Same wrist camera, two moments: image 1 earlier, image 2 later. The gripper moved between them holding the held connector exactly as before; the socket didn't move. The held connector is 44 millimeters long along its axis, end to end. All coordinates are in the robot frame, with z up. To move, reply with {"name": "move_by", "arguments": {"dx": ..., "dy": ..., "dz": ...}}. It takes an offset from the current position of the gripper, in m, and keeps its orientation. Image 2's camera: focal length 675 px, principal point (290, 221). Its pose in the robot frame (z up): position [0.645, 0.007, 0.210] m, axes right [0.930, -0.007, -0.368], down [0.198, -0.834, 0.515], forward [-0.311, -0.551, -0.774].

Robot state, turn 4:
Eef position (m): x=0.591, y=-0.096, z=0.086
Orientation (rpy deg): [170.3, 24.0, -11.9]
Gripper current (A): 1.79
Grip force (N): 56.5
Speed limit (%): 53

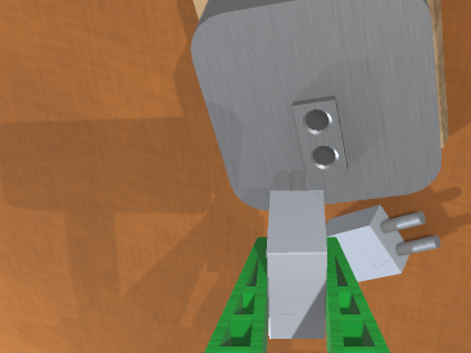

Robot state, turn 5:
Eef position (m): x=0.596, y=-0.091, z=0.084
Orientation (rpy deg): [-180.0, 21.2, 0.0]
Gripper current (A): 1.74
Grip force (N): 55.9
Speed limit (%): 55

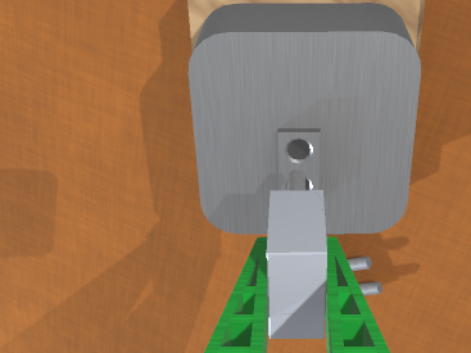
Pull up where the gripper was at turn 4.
x=0.591, y=-0.096, z=0.086
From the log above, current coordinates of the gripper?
x=0.596, y=-0.091, z=0.084
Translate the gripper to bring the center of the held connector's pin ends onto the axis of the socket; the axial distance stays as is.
{"name": "move_by", "arguments": {"dx": 0.001, "dy": 0.001, "dz": 0.000}}
